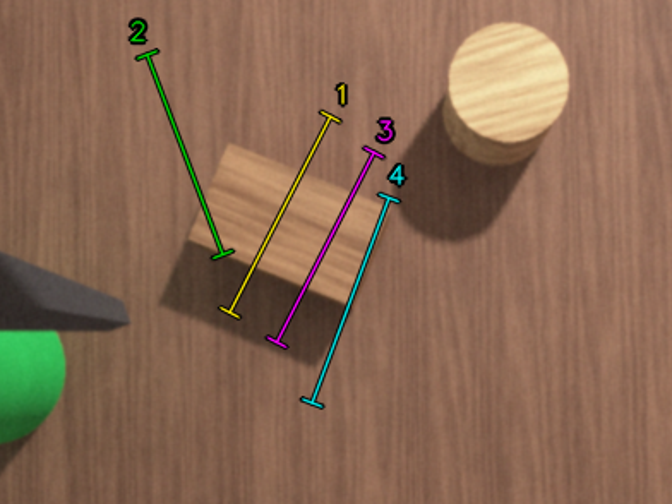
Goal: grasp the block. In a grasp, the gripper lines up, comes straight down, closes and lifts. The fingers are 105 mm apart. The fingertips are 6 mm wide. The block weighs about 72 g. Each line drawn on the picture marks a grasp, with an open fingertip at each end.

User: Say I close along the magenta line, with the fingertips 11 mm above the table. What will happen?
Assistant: It's held firmly, and lifts cleanly.
